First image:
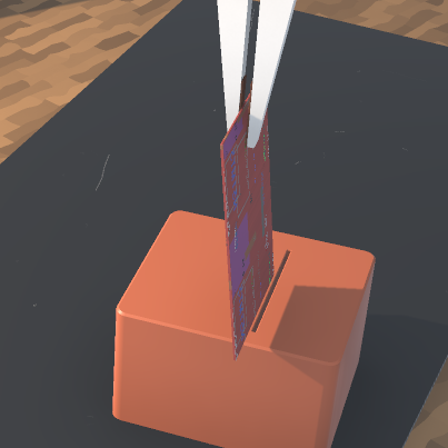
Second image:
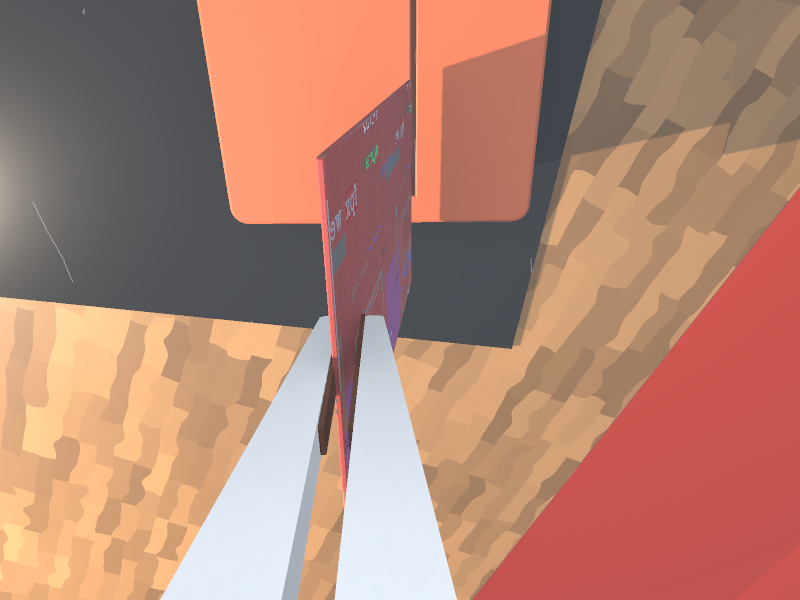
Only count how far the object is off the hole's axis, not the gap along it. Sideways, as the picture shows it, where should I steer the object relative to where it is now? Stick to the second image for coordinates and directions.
Further right

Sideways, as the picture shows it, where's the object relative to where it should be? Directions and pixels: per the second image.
Too far left

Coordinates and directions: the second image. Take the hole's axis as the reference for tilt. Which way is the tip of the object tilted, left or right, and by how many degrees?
Right, 8 degrees

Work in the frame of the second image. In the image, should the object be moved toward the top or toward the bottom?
Top

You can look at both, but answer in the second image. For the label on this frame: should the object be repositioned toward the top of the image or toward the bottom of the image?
Top
